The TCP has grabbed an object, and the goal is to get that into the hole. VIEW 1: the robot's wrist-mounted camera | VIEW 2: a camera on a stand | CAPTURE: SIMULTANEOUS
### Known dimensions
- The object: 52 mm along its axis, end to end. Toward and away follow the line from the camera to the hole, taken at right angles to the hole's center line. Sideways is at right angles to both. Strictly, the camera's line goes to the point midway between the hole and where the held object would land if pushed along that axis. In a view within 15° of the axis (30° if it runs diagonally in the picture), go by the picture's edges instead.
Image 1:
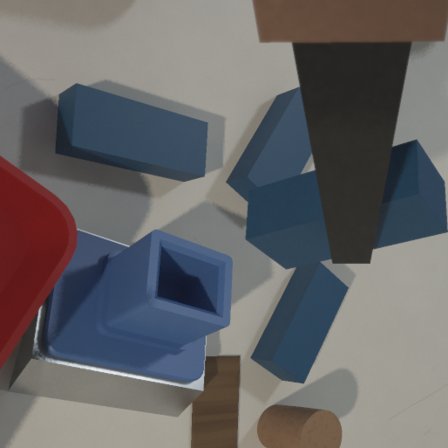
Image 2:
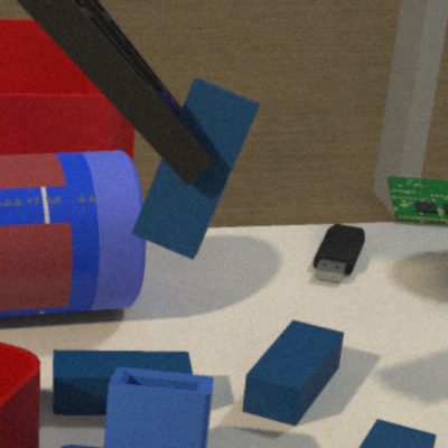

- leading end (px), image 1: (267, 231)
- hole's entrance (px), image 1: (192, 279)
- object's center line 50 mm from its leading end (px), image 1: (427, 188)
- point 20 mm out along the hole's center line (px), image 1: (226, 260)
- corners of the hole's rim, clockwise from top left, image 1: (163, 244), (221, 265), (219, 312), (159, 294)
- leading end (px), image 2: (164, 243)
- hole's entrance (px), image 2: (162, 380)
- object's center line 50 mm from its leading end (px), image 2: (225, 96)
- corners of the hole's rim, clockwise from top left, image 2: (129, 371), (199, 378), (196, 390), (124, 382)
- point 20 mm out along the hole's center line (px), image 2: (167, 321)
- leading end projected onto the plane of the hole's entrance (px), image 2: (152, 379)
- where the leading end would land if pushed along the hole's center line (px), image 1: (184, 277)

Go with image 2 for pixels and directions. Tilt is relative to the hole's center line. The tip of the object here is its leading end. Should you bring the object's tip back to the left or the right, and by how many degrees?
The right, 17°

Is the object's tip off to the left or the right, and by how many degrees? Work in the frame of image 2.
The left, 17°

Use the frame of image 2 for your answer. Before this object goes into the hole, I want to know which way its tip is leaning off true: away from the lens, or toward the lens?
Away from the lens

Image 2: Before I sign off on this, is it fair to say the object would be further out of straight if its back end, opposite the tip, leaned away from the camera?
No
